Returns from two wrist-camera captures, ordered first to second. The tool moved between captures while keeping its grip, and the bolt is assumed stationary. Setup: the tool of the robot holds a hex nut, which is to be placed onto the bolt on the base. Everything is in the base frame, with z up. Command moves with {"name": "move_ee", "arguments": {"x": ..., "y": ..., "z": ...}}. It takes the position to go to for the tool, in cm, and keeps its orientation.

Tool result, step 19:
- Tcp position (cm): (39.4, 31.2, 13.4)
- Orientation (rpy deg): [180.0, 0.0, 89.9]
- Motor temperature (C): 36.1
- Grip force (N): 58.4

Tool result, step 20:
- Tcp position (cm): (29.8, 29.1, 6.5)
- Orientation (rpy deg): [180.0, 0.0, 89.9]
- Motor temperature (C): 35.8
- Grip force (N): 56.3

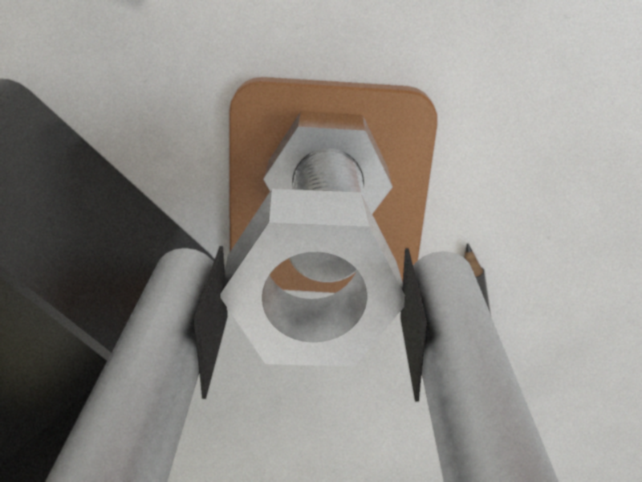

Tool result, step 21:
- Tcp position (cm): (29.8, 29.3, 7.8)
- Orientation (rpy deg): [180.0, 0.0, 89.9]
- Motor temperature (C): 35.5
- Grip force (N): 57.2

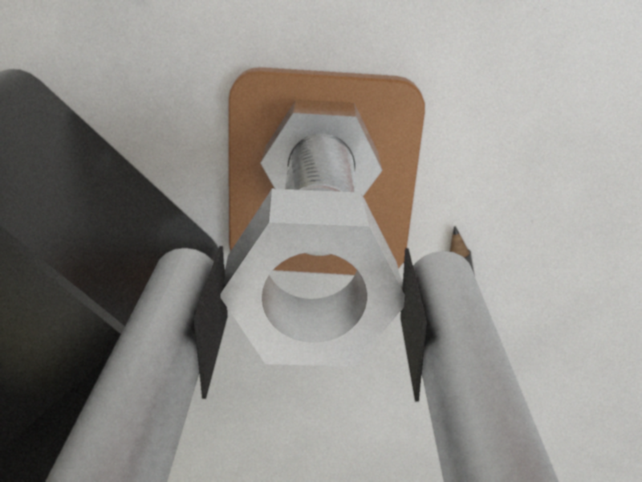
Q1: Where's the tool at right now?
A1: (29.8, 29.3, 7.8)
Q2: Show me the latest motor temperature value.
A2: 35.5 C
